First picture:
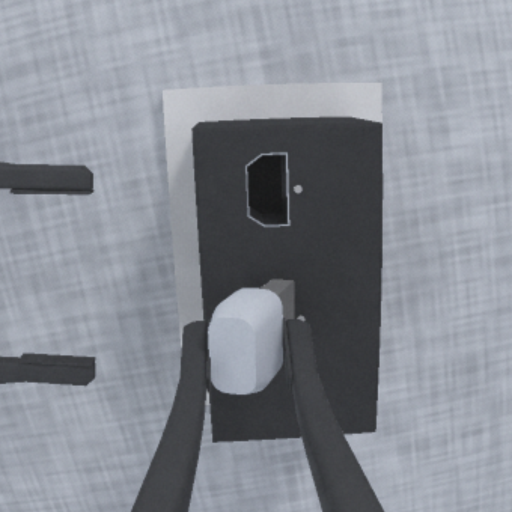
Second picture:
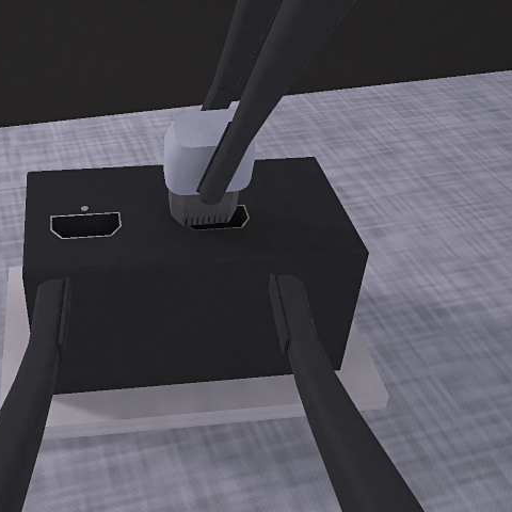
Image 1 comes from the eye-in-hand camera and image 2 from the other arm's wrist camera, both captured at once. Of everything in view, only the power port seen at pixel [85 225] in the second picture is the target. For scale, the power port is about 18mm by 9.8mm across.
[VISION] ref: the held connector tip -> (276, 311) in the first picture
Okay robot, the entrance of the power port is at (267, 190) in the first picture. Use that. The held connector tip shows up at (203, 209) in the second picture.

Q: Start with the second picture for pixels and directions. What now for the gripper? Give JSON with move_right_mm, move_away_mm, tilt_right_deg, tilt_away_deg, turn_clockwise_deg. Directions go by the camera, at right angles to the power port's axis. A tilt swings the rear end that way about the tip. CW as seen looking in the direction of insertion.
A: {"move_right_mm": -31.5, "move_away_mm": -4.4, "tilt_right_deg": 1, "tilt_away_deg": 21, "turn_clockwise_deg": 0}
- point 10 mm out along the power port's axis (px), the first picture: (270, 196)
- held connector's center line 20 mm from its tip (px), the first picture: (252, 336)
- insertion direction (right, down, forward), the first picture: [-0.02, -0.32, 0.95]
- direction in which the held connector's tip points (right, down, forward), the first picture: [0.34, -0.27, 0.90]
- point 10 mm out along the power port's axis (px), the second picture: (83, 194)
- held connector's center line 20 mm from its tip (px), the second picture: (207, 164)
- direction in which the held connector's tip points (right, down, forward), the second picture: [-0.01, 0.51, 0.86]
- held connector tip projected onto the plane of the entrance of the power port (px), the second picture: (202, 216)
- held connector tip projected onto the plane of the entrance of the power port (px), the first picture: (276, 309)
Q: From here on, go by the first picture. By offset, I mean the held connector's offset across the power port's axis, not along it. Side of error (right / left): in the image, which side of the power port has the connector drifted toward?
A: Right
